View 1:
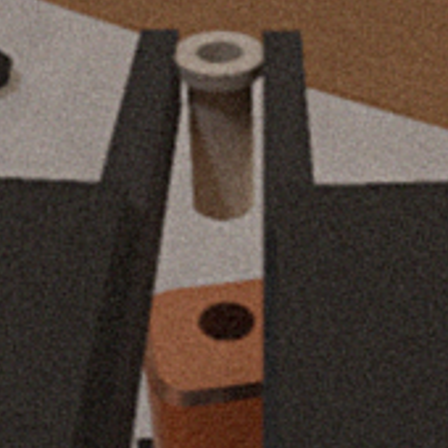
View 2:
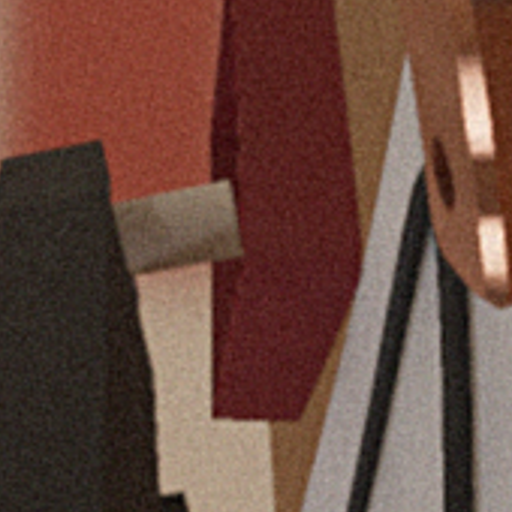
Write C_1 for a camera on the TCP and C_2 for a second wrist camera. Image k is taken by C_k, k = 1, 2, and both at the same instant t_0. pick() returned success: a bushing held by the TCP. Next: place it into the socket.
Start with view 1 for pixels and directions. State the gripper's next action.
It's lined up and straight, so guide it straight in.
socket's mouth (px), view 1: [226, 321]
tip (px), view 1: [223, 201]
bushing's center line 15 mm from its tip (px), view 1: [220, 95]
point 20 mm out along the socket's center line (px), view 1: [223, 206]
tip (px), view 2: [235, 218]
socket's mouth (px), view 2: [442, 174]
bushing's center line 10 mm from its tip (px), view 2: [133, 237]
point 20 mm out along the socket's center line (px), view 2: [242, 216]
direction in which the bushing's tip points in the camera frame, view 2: [0.98, -0.20, -0.07]
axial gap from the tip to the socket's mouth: 20.6 mm
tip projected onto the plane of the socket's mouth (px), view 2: [442, 173]
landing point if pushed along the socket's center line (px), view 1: [226, 320]

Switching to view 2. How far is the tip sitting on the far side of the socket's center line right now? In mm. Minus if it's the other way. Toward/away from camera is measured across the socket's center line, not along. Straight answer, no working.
0.1
